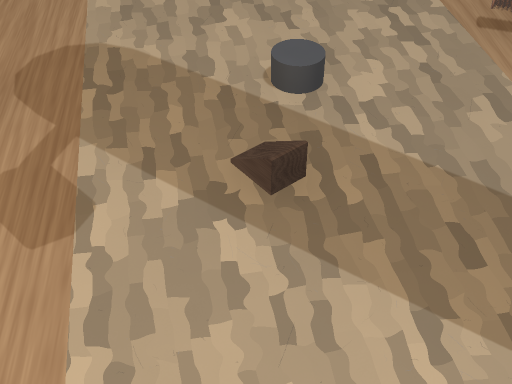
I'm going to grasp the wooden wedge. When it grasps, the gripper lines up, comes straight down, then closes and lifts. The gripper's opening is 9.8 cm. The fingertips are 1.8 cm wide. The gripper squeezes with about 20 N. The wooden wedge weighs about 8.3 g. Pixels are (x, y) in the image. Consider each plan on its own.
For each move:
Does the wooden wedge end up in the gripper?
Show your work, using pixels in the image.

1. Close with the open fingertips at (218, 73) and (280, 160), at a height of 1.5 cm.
Way in: a finger hits the wooden wedge at (295, 145).
Answer: No

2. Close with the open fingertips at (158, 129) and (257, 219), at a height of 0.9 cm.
Way in: clear.
Between the pads: nothing. They close 1.3 cm to the side of it.
Answer: No
